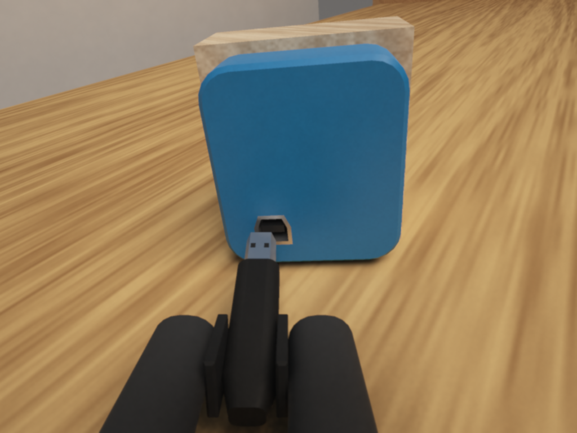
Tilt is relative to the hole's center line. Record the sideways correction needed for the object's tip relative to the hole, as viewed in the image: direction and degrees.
Right, 5°
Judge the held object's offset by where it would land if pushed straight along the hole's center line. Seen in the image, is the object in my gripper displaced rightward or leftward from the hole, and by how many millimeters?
Leftward, 2.4 mm
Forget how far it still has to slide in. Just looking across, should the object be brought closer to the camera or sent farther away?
closer
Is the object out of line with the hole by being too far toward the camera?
No
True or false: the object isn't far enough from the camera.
False
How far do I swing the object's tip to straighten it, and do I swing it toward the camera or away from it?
4°, away from the camera
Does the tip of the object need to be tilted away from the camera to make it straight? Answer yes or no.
yes
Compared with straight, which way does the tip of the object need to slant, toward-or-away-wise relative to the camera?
Away from the camera
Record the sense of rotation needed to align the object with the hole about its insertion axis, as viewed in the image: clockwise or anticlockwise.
anticlockwise
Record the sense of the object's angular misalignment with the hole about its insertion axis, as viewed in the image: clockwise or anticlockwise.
clockwise
